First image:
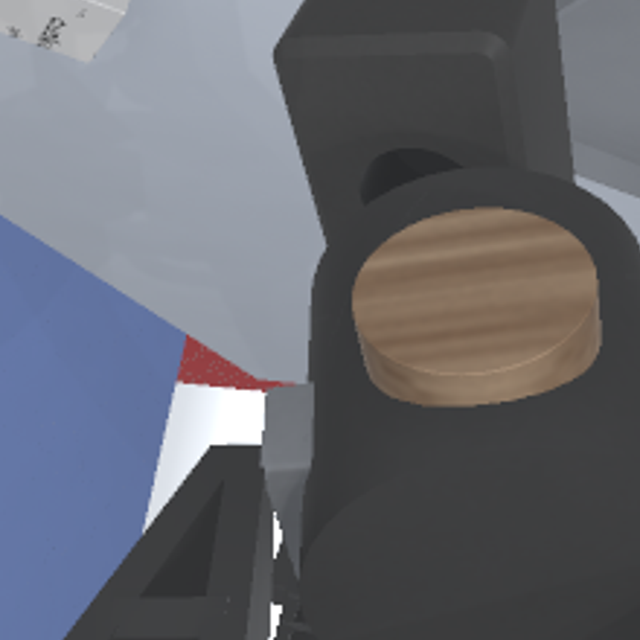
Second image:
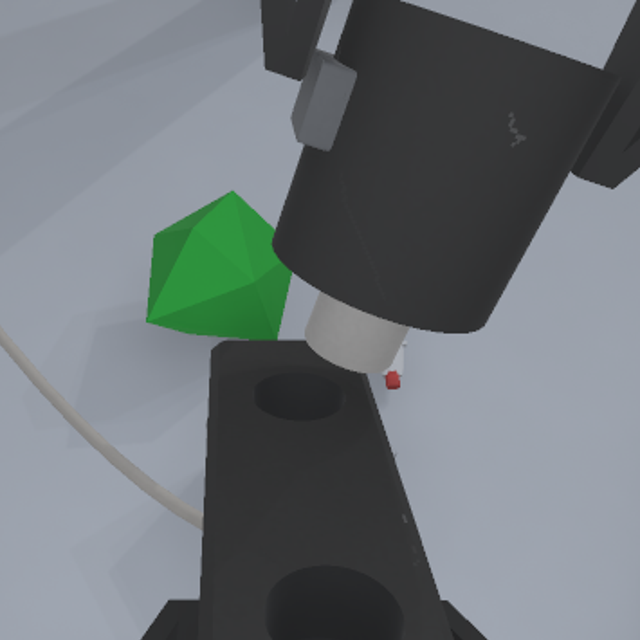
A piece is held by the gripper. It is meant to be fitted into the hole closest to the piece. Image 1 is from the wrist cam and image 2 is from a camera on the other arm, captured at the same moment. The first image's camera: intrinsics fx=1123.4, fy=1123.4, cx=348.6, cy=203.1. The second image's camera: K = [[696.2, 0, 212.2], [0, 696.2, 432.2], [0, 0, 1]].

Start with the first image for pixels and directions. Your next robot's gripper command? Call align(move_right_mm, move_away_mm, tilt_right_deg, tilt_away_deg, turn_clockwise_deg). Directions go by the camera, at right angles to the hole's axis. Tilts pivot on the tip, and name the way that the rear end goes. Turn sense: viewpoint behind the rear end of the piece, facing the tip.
align(-4.6, 4.1, -15, 7, 0)
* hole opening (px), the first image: (421, 199)
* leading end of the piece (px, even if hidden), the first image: (467, 223)
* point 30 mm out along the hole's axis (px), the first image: (322, 460)
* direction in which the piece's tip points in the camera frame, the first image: [0.00, -0.61, 0.79]
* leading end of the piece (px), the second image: (346, 349)
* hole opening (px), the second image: (298, 395)
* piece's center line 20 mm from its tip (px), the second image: (416, 190)
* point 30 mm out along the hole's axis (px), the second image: (313, 143)
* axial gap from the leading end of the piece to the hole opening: 5 mm
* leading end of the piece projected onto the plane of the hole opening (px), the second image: (342, 387)
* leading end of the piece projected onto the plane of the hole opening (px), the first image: (480, 184)
